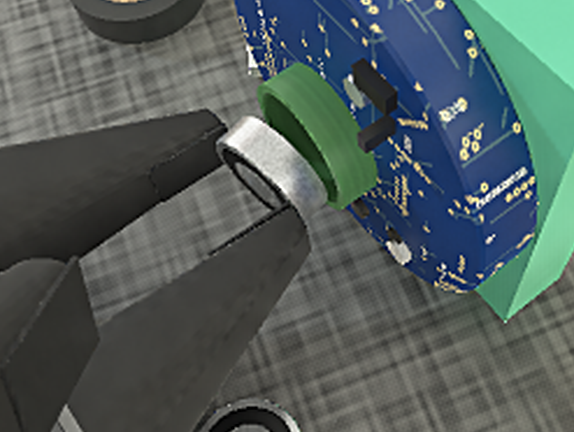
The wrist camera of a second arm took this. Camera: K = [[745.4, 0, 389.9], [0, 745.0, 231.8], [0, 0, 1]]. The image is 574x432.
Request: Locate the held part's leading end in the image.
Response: [284, 160]
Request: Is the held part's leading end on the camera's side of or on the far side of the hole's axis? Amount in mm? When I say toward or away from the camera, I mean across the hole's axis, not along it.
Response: Can't tell exactly from this view: somewhere between 4.0 mm to the camera's side and 7.0 mm to the far side. A closer look or another angle would help.
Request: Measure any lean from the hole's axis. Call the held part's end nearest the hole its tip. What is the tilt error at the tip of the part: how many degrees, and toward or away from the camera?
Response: 3° away from the camera
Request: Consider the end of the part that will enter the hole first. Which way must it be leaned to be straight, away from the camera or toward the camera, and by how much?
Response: Toward the camera, 3°
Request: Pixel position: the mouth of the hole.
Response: [299, 149]
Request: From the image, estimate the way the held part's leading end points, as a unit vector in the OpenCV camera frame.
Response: [0.65, -0.71, 0.28]
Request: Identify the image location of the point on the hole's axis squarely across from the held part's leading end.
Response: [287, 157]
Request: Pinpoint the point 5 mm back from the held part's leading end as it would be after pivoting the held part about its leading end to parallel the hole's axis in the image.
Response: [268, 171]
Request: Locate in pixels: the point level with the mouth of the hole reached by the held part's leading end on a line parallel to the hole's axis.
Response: [296, 153]
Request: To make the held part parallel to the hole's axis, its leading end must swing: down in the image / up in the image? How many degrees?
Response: 11 degrees down
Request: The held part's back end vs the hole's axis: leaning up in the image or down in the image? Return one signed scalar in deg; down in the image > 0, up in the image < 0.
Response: 11
